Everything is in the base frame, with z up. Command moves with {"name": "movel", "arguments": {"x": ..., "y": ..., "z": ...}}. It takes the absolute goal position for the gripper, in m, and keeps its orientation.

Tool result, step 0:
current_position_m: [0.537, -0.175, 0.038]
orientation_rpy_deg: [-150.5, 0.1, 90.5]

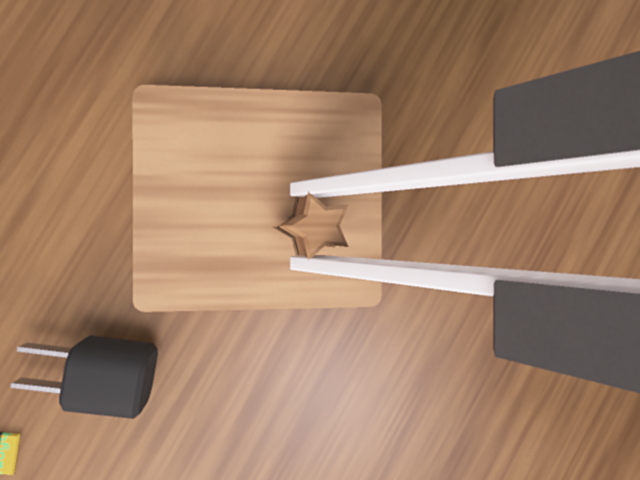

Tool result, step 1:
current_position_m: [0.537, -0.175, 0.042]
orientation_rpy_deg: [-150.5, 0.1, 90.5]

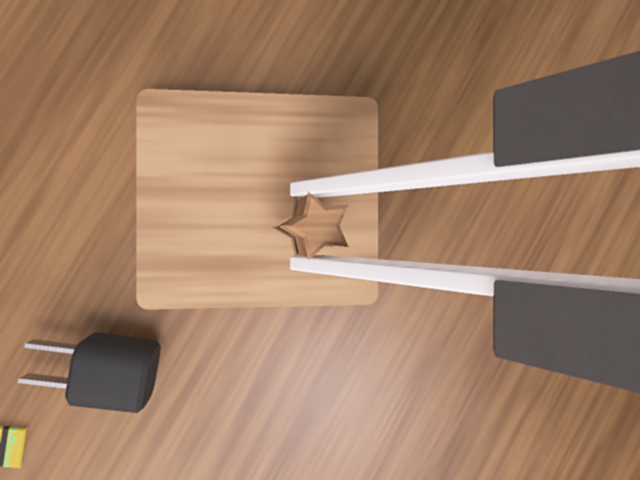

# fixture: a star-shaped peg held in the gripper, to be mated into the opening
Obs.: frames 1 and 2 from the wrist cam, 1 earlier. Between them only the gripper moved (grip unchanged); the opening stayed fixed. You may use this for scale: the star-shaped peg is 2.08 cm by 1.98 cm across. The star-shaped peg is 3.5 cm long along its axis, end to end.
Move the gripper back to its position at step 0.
{"name": "movel", "arguments": {"x": 0.537, "y": -0.175, "z": 0.038}}

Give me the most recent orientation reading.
[-150.5, 0.1, 90.5]
